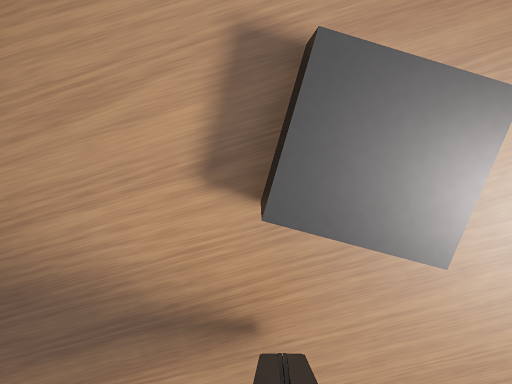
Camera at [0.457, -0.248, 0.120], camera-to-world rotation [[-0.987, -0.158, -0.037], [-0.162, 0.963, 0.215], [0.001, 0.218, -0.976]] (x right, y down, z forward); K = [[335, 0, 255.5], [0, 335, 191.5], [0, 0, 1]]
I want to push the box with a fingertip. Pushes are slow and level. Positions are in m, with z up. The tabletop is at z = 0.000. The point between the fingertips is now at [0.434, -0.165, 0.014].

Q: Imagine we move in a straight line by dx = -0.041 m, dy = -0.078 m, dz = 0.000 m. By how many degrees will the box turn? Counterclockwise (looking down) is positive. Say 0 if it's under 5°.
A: 41

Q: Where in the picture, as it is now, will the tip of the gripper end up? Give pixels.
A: [452, 164]
